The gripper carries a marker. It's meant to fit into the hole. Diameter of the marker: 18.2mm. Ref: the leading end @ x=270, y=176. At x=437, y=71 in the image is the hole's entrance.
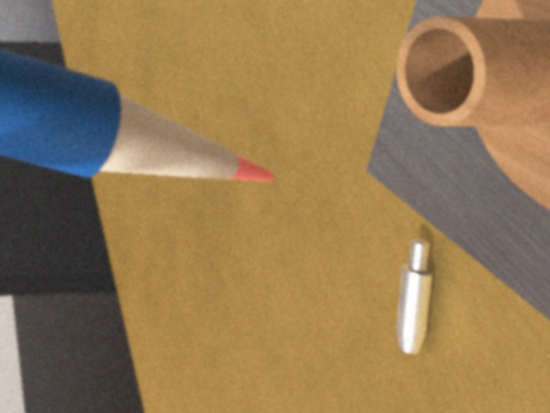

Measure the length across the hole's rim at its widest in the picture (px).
86 px

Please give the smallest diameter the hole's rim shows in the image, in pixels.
69 px

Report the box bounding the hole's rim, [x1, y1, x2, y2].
[404, 28, 474, 114]

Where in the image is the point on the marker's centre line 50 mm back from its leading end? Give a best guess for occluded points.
x=43, y=113

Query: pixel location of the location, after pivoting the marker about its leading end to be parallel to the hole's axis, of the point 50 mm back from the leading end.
x=25, y=179

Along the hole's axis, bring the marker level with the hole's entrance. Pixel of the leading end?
x=457, y=174

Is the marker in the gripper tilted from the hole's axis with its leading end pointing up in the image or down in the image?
down

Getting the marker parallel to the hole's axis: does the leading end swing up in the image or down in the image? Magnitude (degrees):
up, 14°

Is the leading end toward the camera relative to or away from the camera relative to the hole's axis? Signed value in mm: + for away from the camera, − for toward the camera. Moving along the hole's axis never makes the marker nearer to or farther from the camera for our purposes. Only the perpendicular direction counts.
-2.8

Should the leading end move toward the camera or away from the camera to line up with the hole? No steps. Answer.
away

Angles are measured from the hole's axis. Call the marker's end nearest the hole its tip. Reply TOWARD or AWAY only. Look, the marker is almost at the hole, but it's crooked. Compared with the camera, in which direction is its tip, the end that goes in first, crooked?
AWAY

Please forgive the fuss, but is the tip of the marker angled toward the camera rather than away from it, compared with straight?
No
